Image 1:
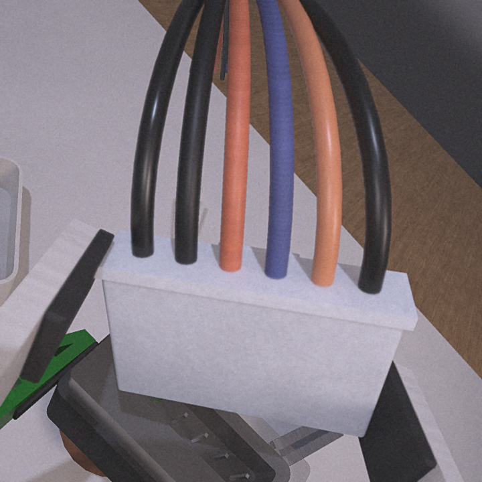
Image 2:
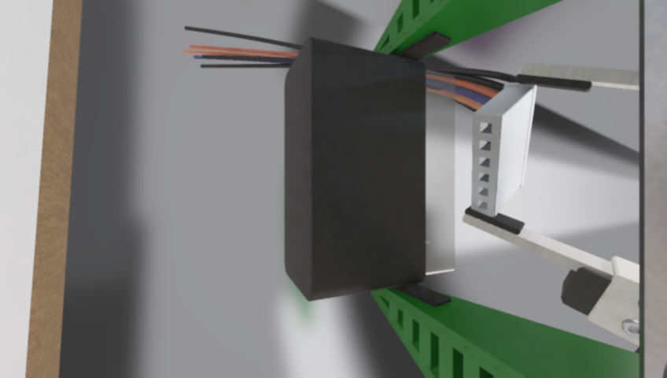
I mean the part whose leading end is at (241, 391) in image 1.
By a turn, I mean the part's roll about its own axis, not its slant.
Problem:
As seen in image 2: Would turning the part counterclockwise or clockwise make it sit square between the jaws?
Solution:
clockwise

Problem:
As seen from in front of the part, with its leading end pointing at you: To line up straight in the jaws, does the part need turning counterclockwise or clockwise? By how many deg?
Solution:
clockwise, 8°

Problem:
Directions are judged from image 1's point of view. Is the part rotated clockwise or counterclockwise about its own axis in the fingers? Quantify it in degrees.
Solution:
clockwise, 8°
